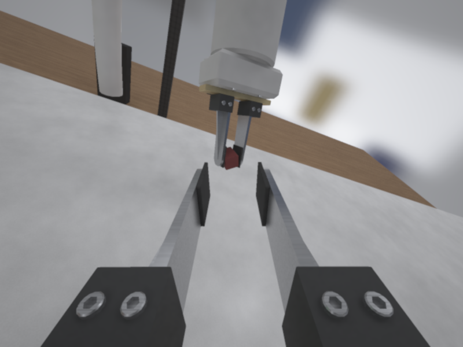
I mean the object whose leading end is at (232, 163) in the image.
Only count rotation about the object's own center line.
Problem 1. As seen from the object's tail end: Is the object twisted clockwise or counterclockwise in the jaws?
clockwise
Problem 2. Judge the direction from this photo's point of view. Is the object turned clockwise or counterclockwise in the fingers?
counterclockwise
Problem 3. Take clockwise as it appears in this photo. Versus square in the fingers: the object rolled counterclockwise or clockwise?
counterclockwise
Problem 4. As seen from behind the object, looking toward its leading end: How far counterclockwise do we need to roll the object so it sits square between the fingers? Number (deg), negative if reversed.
20
